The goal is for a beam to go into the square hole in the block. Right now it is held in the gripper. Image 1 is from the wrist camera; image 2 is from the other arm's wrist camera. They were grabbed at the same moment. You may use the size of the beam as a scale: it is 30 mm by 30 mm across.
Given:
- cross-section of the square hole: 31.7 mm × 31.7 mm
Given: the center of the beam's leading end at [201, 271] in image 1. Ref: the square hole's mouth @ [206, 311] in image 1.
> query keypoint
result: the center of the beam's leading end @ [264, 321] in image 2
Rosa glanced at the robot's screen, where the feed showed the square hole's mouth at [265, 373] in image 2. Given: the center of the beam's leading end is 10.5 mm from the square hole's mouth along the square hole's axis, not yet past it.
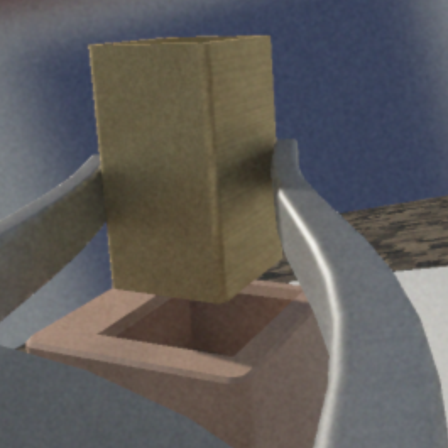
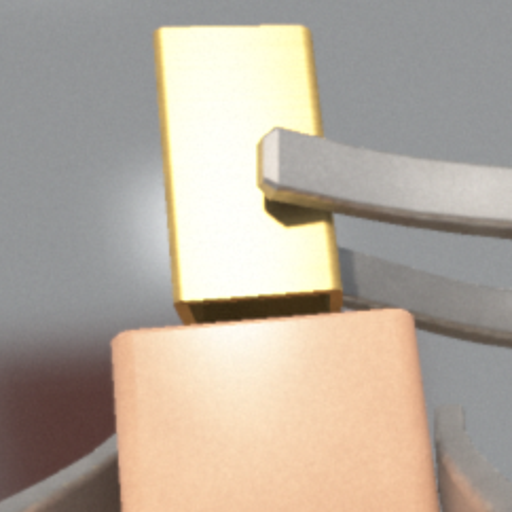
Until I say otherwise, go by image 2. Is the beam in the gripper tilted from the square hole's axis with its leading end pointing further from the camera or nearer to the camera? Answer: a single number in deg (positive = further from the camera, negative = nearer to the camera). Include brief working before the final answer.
Leading end at [264, 321]
50 mm back along its center line: [242, 93]
If it were straight, that would be at [242, 93]
The difference has a component of 0.7 px further from the camera
At about 2.75 px/mm, that's 0.7 / 2.75 = 0.3 mm
Its tail end leans asin(0.3 / 50) = 0° that way
=> 0
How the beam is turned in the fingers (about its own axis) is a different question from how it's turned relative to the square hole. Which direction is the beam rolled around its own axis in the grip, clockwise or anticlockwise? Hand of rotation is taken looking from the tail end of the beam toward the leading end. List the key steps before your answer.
Across its leading end, its midline runs from [184, 328] to [341, 315]
Square in the fingers, that would run from [187, 317] to [335, 325]
So it's rolled about 24° clockwise
=> Clockwise
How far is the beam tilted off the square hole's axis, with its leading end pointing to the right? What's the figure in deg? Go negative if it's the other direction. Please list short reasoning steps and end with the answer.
Leading end at [264, 321]
50 mm back along its center line: [242, 93]
If it were straight, that would be at [242, 93]
The difference has a component of 0.0 px to the right
At about 4.97 px/mm, that's 0.0 / 4.97 = 0.0 mm
Its tail end leans asin(0.0 / 50) = 0° that way
=> 0
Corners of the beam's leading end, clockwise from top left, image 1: [108, 288], [183, 244], [285, 255], [223, 304]
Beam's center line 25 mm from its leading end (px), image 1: [193, 168]
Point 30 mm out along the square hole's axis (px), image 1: [196, 191]
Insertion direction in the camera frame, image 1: [0.04, 0.98, 0.17]
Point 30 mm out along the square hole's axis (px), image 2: [251, 229]
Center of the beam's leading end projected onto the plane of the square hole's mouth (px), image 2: [269, 373]
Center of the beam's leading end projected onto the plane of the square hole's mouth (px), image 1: [204, 312]
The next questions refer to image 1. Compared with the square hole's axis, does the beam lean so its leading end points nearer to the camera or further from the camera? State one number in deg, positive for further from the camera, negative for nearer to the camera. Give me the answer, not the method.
0
